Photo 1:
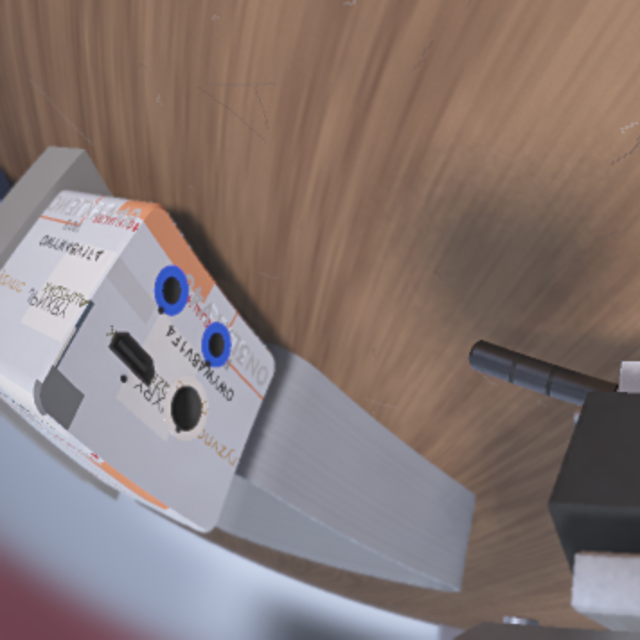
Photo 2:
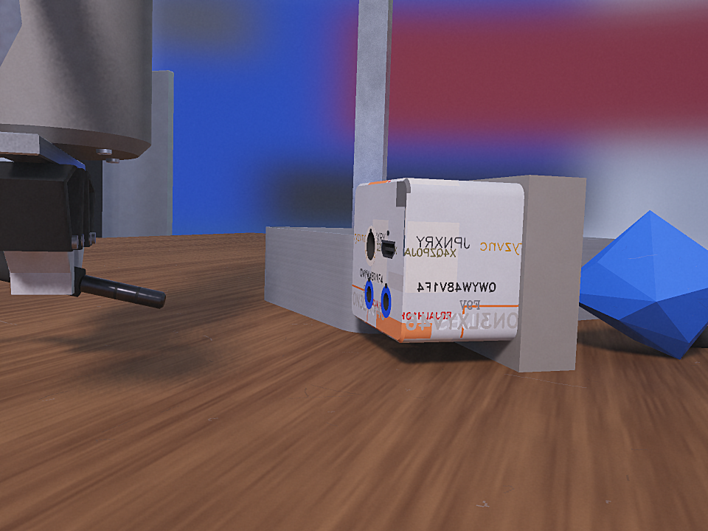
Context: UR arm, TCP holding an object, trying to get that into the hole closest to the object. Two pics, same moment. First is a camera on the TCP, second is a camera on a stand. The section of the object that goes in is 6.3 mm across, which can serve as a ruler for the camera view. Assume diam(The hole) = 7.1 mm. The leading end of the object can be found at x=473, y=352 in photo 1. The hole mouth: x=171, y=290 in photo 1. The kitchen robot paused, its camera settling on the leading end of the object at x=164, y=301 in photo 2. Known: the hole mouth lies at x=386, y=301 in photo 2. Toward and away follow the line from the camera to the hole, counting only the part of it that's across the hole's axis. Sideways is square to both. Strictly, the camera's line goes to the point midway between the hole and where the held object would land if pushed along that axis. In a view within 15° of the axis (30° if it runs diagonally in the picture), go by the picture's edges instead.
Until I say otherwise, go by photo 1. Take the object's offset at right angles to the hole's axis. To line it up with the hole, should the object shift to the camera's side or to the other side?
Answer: the camera's side
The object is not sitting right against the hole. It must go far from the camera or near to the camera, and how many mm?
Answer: Near to the camera, by 4.4 mm.
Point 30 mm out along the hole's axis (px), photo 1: x=254, y=308
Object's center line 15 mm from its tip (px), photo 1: x=543, y=377
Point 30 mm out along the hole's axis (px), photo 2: x=311, y=302
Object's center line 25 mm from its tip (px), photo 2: x=94, y=285
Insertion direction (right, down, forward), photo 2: [0.96, 0.01, 0.27]
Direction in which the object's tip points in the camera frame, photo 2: [0.96, 0.23, 0.13]
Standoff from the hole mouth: 83.9 mm
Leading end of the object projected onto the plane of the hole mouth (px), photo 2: x=381, y=299
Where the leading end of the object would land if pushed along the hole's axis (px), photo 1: x=182, y=304
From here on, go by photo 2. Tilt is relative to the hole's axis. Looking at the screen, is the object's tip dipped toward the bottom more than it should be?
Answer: Yes
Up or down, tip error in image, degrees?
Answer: Down 13°
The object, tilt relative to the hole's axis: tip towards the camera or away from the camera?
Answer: Towards
